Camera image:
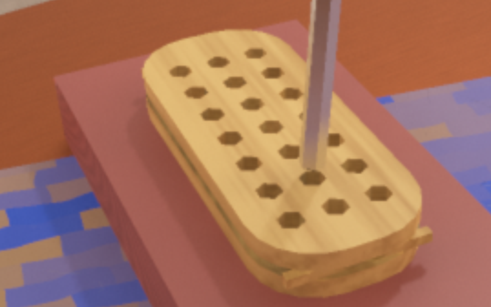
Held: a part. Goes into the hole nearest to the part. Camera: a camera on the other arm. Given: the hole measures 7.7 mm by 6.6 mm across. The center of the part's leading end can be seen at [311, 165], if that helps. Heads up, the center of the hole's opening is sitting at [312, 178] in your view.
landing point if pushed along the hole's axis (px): [311, 174]
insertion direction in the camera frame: [0.02, 0.79, 0.62]
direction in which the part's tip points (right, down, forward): [-0.07, 0.87, 0.49]
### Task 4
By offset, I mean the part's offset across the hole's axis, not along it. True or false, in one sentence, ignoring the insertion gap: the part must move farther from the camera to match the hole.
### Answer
False, it must not move farther from the camera.
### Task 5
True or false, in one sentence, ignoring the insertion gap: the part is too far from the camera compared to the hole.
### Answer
True, it is too far from the camera.
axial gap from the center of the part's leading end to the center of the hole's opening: 3.0 mm
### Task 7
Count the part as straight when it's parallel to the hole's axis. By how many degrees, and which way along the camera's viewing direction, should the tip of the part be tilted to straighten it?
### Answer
8.6° away from the camera
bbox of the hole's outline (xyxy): [299, 170, 326, 185]
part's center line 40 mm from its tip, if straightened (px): [310, 31]
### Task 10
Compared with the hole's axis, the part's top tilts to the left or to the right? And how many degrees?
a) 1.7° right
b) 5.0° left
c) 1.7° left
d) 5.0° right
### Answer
d
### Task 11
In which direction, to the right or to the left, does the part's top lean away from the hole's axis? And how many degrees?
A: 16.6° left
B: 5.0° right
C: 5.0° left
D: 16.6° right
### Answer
B
